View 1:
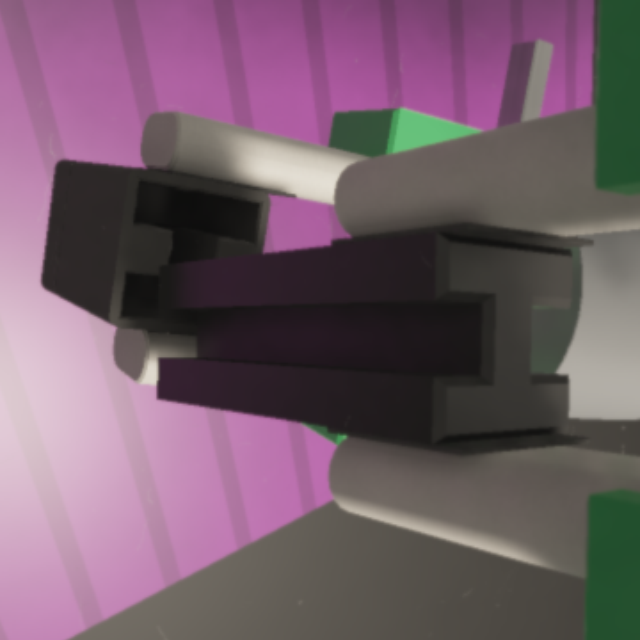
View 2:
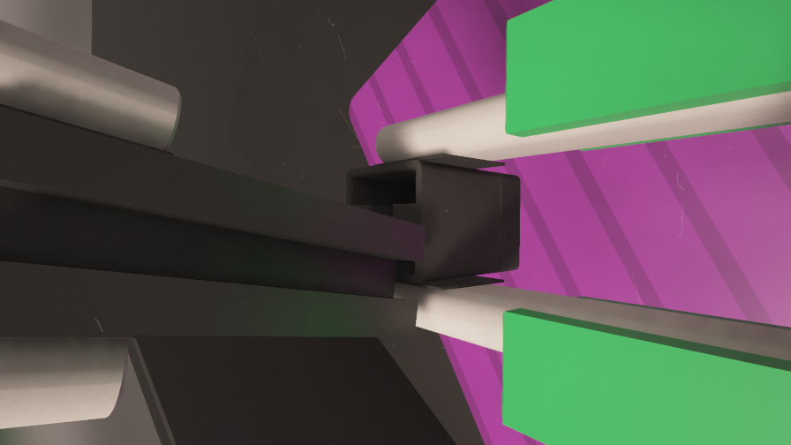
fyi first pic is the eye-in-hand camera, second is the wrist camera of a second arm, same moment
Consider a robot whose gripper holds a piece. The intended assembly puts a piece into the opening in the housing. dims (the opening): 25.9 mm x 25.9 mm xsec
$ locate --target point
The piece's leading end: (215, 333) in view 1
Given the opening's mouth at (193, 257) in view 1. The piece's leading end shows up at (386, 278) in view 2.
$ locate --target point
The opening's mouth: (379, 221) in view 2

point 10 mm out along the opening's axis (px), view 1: (216, 264)
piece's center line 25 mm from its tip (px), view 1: (282, 335)
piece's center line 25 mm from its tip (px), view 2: (302, 266)
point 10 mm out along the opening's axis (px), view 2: (350, 220)
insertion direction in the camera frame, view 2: [0.73, 0.01, 0.68]
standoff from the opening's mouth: 3 mm
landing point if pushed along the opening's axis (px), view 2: (393, 277)
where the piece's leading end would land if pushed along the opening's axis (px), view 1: (209, 331)

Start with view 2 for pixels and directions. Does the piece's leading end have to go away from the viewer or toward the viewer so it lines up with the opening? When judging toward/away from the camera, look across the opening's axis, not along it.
away

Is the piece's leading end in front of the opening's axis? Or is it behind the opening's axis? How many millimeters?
in front, 4 mm

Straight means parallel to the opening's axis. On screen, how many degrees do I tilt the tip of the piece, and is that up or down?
11°, up

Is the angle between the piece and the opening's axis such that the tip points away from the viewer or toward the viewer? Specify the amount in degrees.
away, 2°

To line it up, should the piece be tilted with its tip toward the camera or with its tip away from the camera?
Tilt it 2° with its tip toward the camera.

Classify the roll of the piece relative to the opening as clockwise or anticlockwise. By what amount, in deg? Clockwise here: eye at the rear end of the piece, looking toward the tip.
anticlockwise, 3°

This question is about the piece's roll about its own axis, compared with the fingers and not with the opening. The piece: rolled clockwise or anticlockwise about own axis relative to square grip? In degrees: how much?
0°

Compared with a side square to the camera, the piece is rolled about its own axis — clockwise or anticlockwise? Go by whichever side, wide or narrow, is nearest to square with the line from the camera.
anticlockwise
